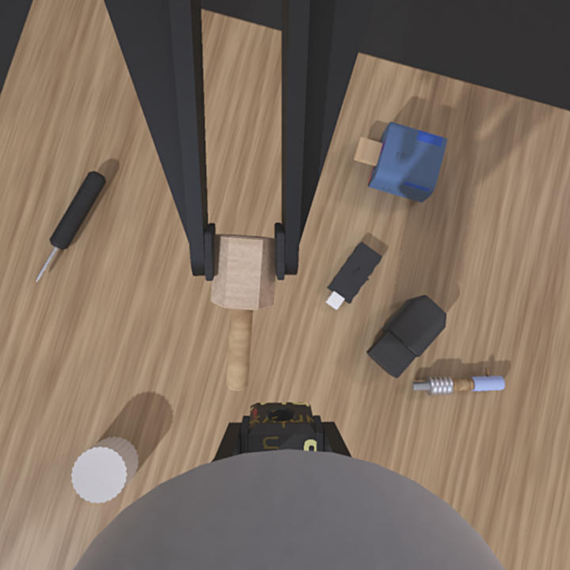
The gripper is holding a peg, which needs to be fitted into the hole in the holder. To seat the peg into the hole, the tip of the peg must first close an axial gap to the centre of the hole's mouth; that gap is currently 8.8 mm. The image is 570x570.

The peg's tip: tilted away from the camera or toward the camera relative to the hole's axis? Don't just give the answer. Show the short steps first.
Tip at [236, 388]
30 mm back along its center line: [243, 292]
If it were straight, that would be at [235, 292]
The difference has a component of 1.0 px away from the camera
At about 0.69 px/mm, that's 1.0 / 0.69 = 1.4 mm
Its rear end leans asin(1.4 / 30) = 3° that way, so its tip points toward the camera
Final answer: Toward
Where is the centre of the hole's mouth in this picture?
[280, 414]
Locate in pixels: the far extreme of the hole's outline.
[279, 408]
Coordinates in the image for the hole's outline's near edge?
[281, 420]
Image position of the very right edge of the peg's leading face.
[244, 388]
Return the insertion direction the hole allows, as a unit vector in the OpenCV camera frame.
[0.00, 0.98, 0.18]
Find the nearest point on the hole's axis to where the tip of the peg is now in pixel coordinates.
[280, 387]
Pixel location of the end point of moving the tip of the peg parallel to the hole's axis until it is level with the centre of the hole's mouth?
[237, 414]
